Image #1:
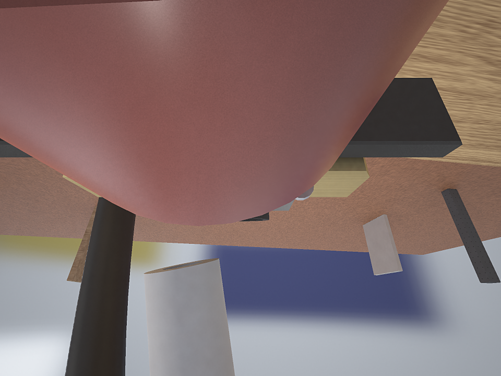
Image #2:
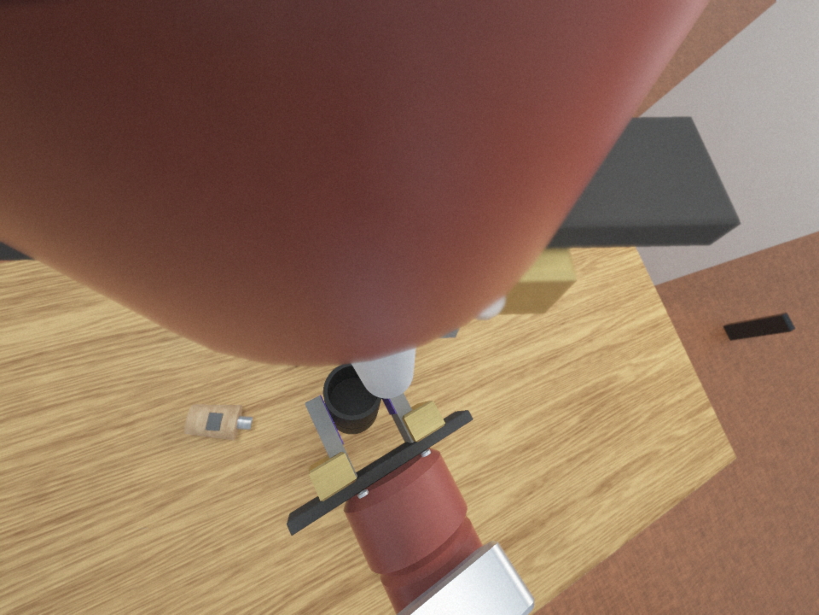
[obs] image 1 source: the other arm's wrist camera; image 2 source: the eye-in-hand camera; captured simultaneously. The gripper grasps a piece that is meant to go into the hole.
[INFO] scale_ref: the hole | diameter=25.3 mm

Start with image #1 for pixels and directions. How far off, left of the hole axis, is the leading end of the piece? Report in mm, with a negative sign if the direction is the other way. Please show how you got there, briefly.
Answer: Tip at (183, 265), hole at (230, 219)
Gap along the axis ≈ 15.9 mm
Pushed straight in, it lands at (185, 219)
Its miss has a component of 44.2 px left
Scale that way ≈ 2.74 px/mm
Offset = 44.2 / 2.74 = 16.1 mm
Final answer: +16.1
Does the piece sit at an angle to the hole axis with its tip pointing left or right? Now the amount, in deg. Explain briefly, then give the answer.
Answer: Tip at (183, 265)
30 mm back along its center line: (193, 363)
If it were straight, that would be at (177, 362)
The difference has a component of 15.9 px right
At about 3.26 px/mm, that's 15.9 / 3.26 = 4.9 mm
Its rear end leans asin(4.9 / 30) = 9° that way, so its tip points left
Final answer: left, 9°
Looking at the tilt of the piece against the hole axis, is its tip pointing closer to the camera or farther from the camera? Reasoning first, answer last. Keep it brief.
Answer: Tip at (183, 265)
30 mm back along its center line: (193, 363)
If it were straight, that would be at (177, 362)
The difference has a component of 3.9 px closer to the camera
At about 1.87 px/mm, that's 3.9 / 1.87 = 2.1 mm
Its rear end leans asin(2.1 / 30) = 4° that way, so its tip points farther from the camera
Final answer: farther
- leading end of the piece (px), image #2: (387, 371)
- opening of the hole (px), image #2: (353, 389)
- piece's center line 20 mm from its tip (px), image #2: (385, 361)
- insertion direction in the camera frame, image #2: [-0.14, 0.49, 0.86]
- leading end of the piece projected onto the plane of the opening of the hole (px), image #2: (384, 382)
